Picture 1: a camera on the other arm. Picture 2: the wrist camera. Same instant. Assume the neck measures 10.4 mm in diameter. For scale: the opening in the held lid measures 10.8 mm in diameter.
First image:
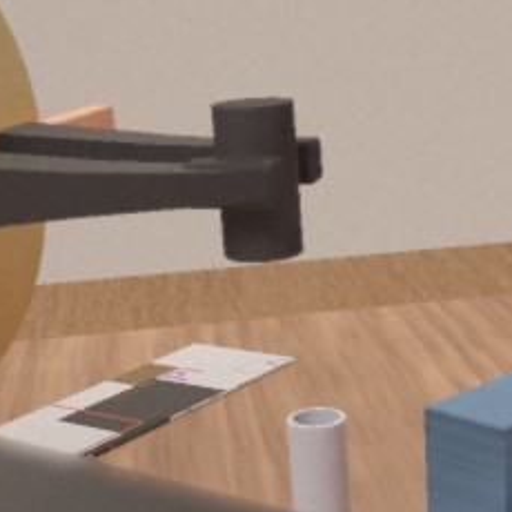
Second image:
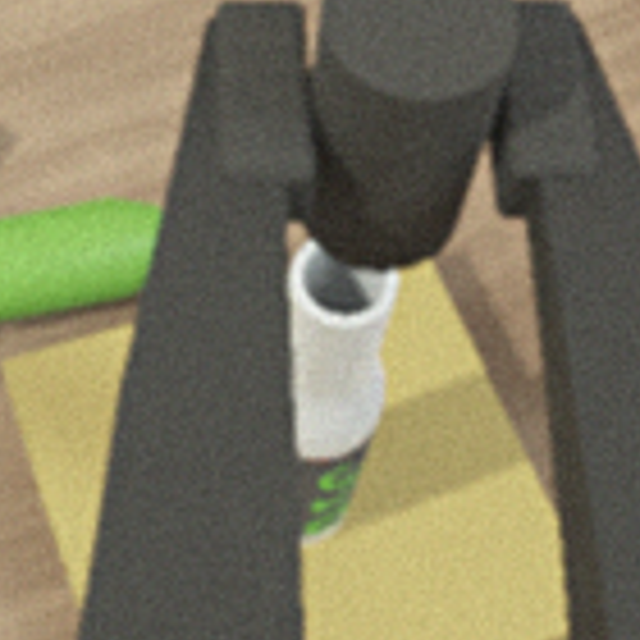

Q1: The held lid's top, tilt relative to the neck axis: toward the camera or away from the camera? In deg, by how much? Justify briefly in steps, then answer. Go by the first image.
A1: If it were straight, the held lid would be seen about 77° from end-on
It's seen about 77° from end-on
Its top leans 77 - 77 = 0°
=> 0°

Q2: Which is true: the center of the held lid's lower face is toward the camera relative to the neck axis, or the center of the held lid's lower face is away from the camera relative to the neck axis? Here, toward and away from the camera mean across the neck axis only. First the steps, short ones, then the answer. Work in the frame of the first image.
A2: The first image: lower end at (263, 254), neck at (316, 417)
The second image: lower end at (378, 200), neck at (344, 278)
Let g be the gap along the axis, d the offset away from the first image's camera, and s the offset to the right in the first image
s ≈ -7.0 mm
In the first image it looks 28.2 mm out along the axis: 0.94 g + 0.34 d + 0.01 s = 28.2
In the second image it looks 1.3 mm across the axis (right is positive): -0.84 d - 0.54 s = 1.3
Solving: g = 29.0 mm, d = 3.0 mm
=> away

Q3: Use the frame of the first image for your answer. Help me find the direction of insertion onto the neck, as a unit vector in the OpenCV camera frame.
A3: [0.06, 0.94, 0.34]

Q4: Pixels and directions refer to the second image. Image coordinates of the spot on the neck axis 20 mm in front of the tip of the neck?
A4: (366, 176)

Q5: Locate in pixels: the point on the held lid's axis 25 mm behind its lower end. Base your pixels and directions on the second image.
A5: (419, 17)

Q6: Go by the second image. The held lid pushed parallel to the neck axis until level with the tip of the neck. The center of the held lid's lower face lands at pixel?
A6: (343, 347)

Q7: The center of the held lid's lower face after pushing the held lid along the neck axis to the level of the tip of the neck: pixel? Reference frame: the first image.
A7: (276, 414)
